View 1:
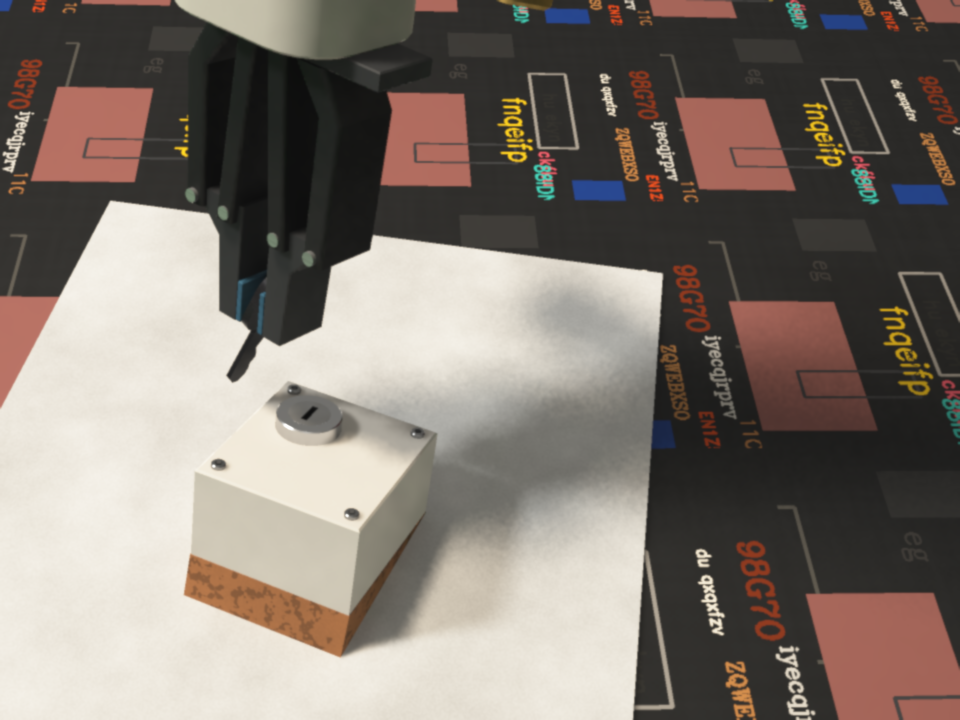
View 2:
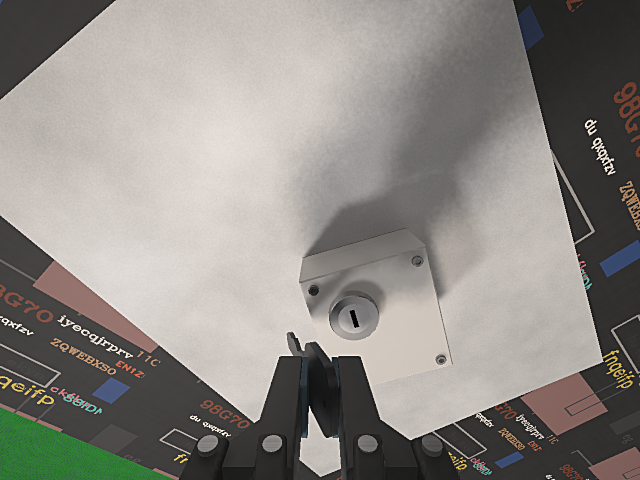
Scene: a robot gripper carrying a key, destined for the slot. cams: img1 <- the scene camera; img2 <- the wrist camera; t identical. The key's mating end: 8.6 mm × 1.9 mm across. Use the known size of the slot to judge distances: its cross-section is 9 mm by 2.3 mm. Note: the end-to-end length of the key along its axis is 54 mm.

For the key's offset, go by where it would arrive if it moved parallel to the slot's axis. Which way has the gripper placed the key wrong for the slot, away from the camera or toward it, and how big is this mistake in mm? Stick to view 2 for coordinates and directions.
Away from the camera, 7.4 mm.
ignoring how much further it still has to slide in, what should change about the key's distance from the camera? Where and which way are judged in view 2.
make it closer
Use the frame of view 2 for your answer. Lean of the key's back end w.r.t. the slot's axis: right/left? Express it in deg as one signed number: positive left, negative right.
-20
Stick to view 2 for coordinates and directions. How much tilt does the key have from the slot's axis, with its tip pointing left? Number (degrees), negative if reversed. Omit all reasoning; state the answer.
20
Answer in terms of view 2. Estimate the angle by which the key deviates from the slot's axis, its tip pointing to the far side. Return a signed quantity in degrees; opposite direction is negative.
7
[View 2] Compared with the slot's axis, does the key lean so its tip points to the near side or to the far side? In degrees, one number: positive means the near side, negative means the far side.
-7
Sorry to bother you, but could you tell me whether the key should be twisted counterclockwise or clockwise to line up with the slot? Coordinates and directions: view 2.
Counterclockwise
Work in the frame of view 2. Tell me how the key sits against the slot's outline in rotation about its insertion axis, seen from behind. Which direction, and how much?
Clockwise, 17 degrees
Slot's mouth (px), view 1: (309, 413)
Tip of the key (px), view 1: (233, 380)
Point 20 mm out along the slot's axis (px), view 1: (314, 364)
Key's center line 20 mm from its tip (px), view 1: (254, 340)
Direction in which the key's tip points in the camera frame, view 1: [-0.47, 0.68, 0.57]
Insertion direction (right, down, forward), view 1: [-0.14, 0.84, 0.52]
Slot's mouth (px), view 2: (354, 318)
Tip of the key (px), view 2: (288, 335)
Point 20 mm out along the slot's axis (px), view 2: (359, 344)
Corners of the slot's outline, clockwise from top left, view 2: (349, 310), (354, 309), (359, 326), (354, 328)
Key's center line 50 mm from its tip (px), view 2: (329, 401)
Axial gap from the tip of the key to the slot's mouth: 1.6 mm
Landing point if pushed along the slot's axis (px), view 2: (289, 334)
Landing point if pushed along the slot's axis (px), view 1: (233, 383)
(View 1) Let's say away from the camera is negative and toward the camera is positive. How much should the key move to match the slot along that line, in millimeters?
+14.5 mm
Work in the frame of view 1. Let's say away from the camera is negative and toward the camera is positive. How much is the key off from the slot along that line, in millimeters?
-14.5 mm
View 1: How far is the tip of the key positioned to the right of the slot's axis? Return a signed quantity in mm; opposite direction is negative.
-26.9
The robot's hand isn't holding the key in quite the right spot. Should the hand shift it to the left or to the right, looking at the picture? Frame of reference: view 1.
It should shift it to the right.
